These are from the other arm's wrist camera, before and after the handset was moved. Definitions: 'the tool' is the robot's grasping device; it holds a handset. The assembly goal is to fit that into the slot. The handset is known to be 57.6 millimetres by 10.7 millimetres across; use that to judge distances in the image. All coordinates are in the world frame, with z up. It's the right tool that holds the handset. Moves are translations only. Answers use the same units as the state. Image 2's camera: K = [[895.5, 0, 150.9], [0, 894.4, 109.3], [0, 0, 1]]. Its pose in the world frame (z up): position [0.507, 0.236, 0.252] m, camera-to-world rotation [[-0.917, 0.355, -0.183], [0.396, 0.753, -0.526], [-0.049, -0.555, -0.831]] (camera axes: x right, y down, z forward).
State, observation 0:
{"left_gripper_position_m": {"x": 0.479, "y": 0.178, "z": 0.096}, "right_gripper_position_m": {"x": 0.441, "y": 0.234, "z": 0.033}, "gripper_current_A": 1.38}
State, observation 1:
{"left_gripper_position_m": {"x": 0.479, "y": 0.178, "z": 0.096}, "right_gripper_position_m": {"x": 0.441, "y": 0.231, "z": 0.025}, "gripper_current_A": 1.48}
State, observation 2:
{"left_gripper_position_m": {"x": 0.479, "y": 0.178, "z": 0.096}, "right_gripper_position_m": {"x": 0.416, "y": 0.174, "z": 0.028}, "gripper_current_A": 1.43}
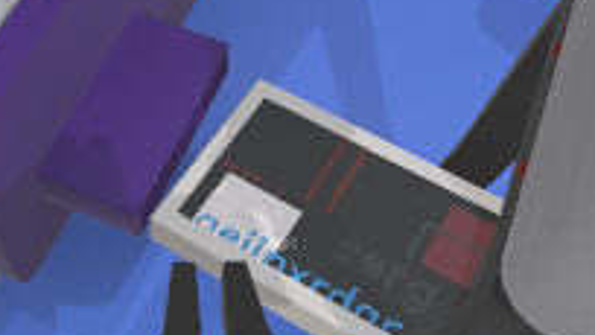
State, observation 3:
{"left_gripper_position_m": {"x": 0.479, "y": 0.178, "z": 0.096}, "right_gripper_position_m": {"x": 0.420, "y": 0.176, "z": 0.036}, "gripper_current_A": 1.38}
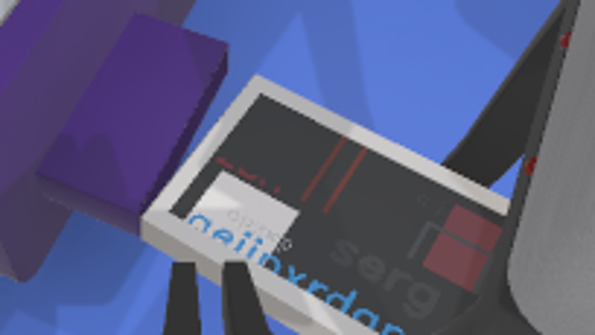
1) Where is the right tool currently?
{"x": 0.420, "y": 0.176, "z": 0.036}

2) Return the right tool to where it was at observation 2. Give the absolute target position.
{"x": 0.416, "y": 0.174, "z": 0.028}
